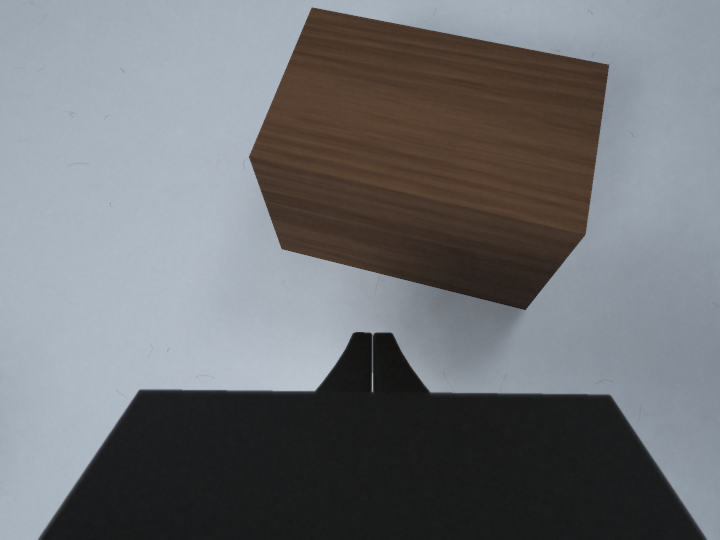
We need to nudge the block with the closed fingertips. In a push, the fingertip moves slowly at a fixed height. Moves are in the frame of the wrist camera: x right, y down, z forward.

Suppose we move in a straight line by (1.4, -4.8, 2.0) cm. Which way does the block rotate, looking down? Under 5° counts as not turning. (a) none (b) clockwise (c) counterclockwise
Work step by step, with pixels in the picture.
The push goes from (372, 344) to (416, 181).
In the picture, it goes mostly up.
The center of mass is at (425, 168). Projected to the push's height, it's at (430, 137).
The push's line passes through the center of mass.
Pushing up, through the center of mass, slides it with almost no turn.
Answer: a

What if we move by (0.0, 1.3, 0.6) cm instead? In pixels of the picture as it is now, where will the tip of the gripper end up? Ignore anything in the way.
(372, 385)

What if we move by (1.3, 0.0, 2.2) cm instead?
(411, 334)

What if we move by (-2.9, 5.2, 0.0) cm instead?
(265, 532)

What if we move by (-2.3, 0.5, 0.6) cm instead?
(291, 358)

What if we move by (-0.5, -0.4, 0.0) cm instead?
(354, 328)

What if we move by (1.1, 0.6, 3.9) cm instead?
(402, 346)
